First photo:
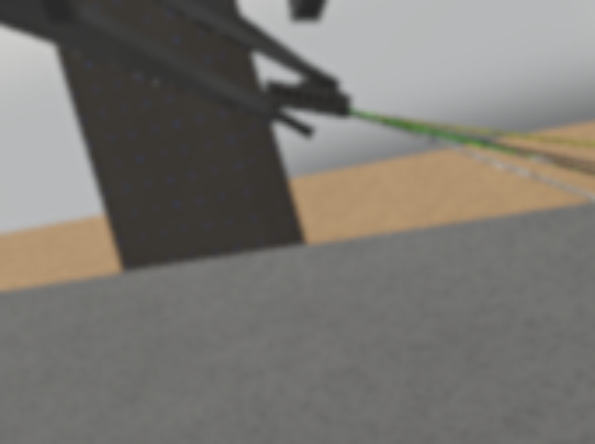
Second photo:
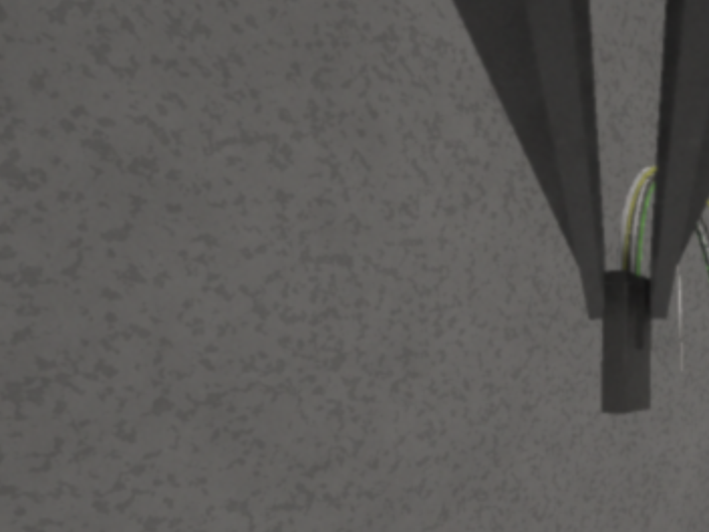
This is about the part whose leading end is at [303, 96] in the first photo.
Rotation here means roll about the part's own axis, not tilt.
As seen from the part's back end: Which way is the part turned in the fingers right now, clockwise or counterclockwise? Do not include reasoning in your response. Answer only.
clockwise
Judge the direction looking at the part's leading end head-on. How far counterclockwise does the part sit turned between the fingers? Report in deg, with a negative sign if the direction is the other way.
19
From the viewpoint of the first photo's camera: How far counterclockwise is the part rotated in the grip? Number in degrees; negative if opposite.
19
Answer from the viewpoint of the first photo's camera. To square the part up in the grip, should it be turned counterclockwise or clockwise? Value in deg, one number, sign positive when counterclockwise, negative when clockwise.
-19
